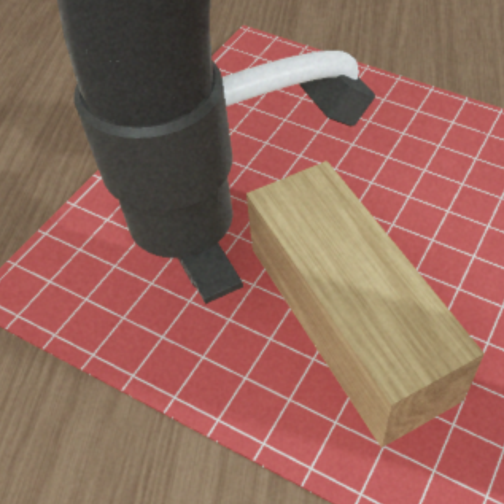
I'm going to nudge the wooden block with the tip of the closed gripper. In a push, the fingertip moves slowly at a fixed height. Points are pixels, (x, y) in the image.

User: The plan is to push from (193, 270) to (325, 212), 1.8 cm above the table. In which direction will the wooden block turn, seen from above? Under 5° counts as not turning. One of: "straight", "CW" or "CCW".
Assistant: CW
